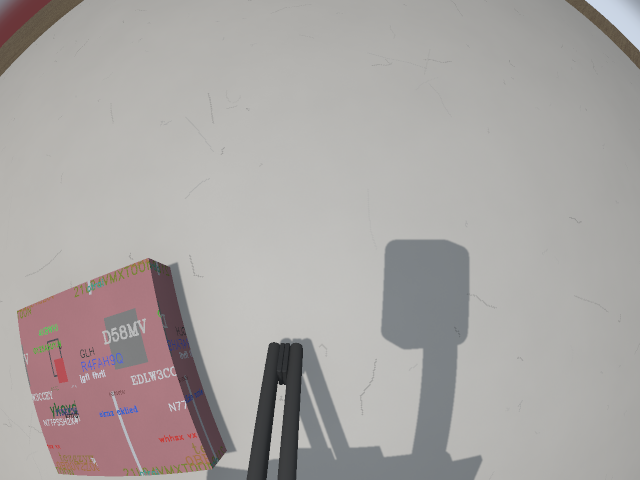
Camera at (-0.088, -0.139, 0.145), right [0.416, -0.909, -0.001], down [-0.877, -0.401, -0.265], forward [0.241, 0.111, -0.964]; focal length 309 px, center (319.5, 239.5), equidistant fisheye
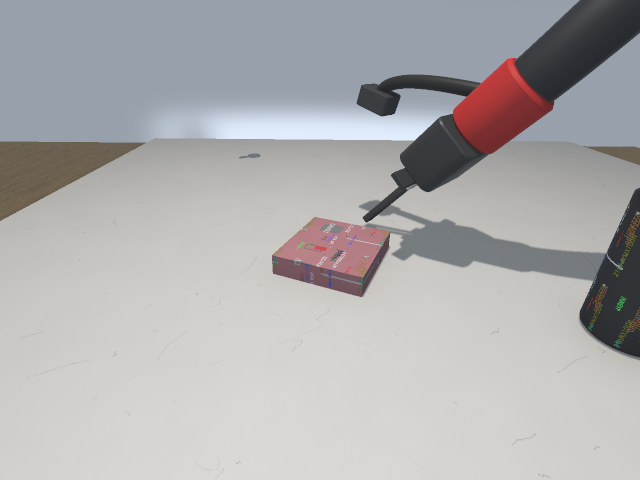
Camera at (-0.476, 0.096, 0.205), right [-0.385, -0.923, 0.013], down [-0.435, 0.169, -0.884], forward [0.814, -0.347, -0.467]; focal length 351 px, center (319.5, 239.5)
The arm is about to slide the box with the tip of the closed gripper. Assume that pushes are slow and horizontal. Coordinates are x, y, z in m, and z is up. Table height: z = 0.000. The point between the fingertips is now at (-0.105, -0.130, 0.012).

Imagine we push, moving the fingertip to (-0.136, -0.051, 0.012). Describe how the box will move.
It slides, and turns counterclockwise by about 15° (seen from above).

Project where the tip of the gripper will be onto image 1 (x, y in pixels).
(118, 324)

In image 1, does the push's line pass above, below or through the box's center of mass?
Above it
